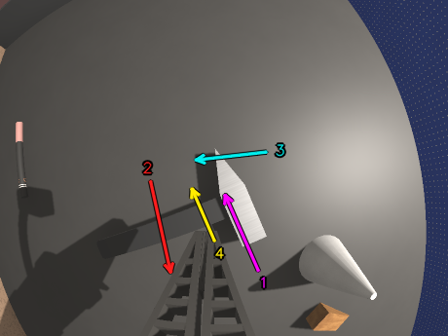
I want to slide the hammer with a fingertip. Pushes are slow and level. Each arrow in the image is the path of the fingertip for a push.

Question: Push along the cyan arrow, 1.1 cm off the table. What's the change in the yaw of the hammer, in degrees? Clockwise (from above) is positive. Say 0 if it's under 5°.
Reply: -35
